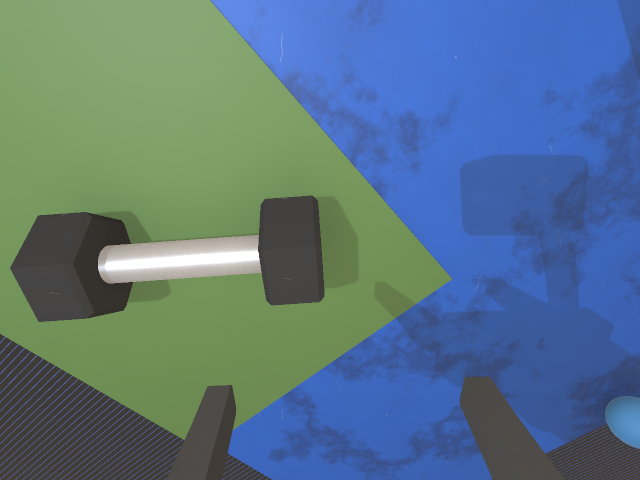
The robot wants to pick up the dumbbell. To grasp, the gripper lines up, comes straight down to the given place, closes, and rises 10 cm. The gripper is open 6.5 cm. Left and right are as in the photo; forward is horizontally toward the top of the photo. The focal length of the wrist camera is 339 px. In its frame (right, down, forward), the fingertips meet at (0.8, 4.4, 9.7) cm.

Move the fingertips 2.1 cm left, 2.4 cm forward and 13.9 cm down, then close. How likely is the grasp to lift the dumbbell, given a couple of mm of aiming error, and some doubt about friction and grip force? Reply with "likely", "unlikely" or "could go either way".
unlikely

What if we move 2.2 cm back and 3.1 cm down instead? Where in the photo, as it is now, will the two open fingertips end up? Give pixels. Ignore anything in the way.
(256, 370) and (420, 364)
